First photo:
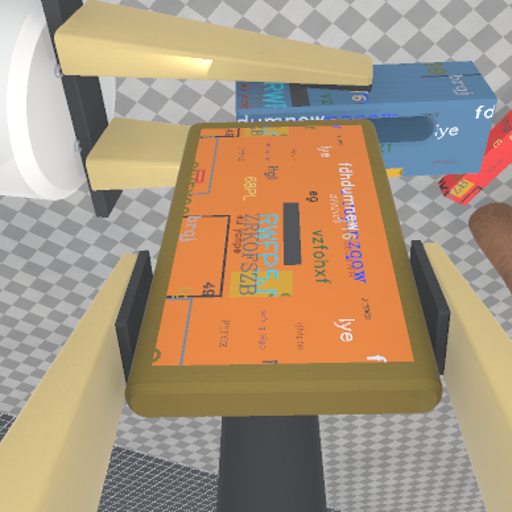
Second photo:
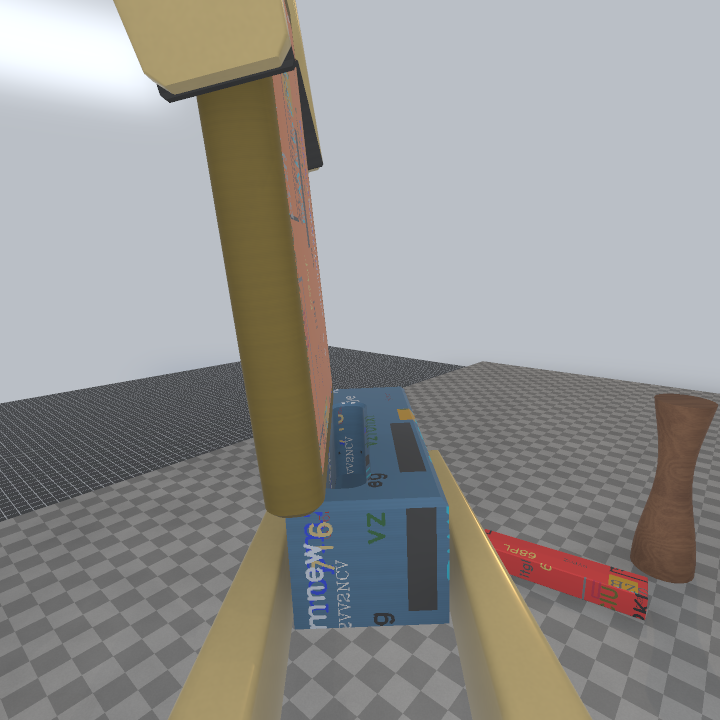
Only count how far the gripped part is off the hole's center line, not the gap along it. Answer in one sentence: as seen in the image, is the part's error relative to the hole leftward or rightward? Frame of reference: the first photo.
Its error is leftward.
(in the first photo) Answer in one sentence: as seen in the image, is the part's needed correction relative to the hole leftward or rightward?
Its needed correction is rightward.
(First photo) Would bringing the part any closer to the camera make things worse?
Yes
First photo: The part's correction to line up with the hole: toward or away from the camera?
Away
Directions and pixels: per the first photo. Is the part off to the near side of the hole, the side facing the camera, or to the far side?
near
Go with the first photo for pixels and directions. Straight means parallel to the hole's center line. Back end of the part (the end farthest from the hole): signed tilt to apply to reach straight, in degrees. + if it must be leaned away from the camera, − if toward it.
3°
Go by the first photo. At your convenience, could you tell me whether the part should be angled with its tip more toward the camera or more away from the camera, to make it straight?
Toward
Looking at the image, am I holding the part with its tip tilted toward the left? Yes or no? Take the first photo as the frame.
No
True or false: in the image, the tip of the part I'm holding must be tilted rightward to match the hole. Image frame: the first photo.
False
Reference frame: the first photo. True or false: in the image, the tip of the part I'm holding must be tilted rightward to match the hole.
False
